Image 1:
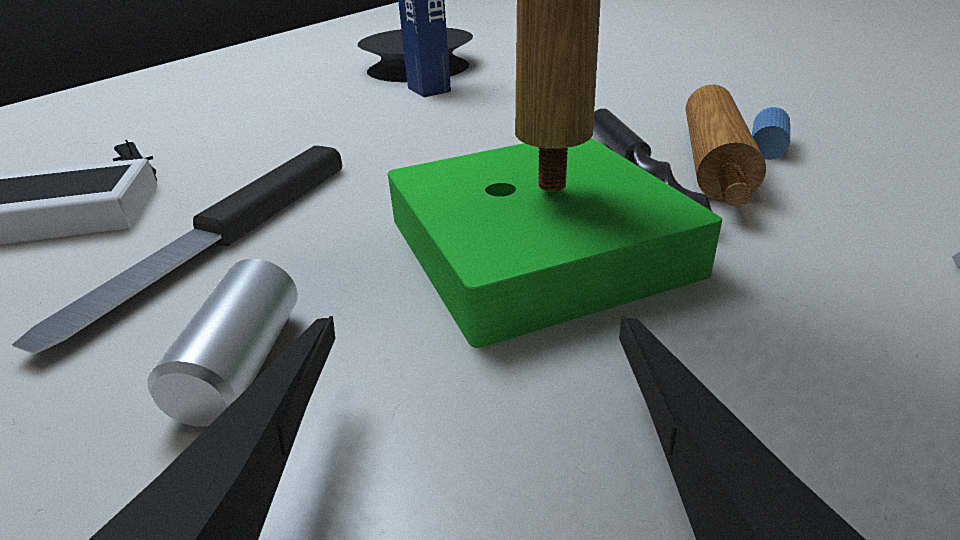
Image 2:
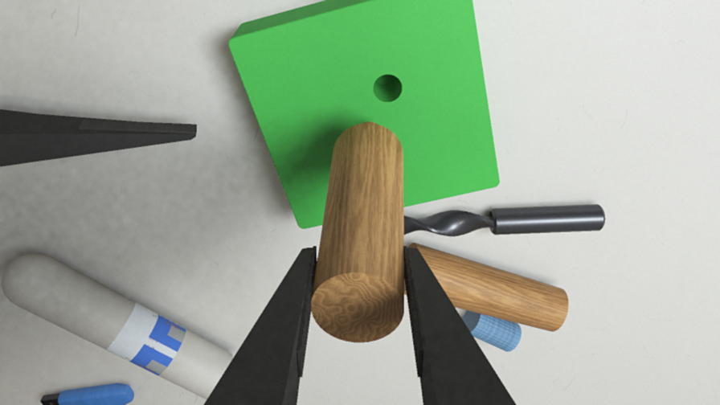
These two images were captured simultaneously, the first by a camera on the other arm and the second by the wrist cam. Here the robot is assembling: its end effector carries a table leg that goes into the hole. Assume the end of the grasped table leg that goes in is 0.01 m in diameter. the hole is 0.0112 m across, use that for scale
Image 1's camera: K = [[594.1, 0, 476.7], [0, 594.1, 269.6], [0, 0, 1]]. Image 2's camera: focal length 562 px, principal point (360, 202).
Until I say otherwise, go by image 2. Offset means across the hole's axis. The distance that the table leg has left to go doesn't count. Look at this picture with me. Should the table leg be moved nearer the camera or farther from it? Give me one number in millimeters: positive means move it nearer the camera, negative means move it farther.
+16.4 mm
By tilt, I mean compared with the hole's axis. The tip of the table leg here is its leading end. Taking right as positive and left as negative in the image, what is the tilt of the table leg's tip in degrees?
2.5°
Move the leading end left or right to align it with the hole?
right
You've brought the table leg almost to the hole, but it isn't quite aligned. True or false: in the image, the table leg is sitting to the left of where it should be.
True
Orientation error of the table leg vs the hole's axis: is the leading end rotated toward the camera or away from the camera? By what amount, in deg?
away, 0.2°
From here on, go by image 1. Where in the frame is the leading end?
(551, 185)
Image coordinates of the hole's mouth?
(500, 189)
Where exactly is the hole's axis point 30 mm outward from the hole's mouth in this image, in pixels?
(498, 106)
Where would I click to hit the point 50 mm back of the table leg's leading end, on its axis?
(557, 36)
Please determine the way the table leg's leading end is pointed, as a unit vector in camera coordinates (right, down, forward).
[0.04, 0.81, 0.59]
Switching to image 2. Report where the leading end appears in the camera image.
(369, 132)
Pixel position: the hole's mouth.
(387, 88)
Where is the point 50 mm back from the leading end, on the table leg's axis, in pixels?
(365, 199)
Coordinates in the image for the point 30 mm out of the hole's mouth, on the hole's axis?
(391, 120)
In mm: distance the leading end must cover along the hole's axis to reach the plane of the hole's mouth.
2.9 mm
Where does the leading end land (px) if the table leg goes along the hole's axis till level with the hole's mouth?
(369, 129)
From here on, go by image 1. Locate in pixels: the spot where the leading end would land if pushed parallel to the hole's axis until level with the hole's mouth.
(551, 193)
